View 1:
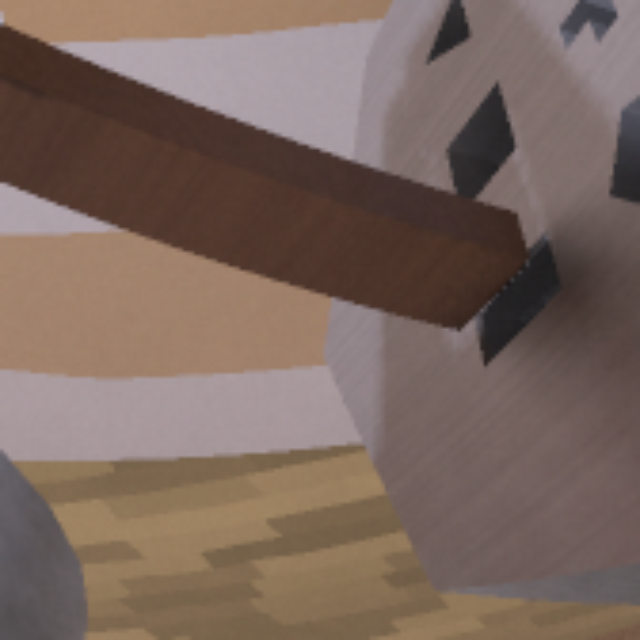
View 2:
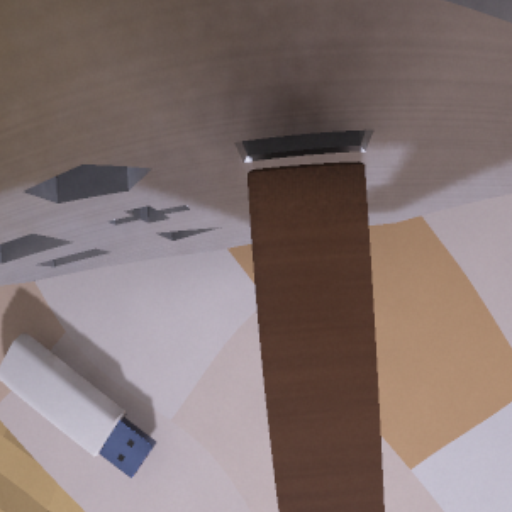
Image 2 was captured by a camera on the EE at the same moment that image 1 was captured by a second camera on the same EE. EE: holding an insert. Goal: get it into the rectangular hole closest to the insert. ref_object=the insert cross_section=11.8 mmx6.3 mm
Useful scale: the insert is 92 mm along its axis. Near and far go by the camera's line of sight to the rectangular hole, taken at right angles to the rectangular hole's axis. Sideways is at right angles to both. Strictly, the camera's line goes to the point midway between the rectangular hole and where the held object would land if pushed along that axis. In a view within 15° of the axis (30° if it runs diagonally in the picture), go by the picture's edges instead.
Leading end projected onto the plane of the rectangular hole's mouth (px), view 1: (510, 277)
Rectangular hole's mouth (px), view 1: (515, 300)
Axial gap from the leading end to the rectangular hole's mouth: 2.0 mm
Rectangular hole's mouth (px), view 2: (304, 145)
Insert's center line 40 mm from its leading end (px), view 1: (106, 147)
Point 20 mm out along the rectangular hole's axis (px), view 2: (321, 334)
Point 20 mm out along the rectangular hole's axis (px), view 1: (329, 252)
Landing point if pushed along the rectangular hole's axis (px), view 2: (304, 153)
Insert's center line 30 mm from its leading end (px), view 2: (325, 440)

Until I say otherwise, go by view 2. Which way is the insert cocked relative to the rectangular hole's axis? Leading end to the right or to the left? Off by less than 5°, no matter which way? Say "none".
none
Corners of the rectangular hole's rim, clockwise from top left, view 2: (240, 143), (367, 131), (360, 150), (247, 160)
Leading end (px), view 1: (492, 273)
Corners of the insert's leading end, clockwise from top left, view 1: (519, 220), (529, 258), (466, 326), (458, 287)
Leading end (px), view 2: (306, 170)

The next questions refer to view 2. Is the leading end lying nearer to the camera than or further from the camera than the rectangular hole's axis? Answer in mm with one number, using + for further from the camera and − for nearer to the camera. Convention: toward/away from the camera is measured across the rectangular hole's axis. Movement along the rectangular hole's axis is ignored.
3.1

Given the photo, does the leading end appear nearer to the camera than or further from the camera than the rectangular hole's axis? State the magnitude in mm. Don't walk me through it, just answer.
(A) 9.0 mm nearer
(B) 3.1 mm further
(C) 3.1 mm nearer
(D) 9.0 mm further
B

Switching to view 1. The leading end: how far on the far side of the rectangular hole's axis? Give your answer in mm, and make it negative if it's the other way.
2.2

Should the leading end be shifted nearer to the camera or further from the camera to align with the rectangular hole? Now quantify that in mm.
Nearer, 2.2 mm
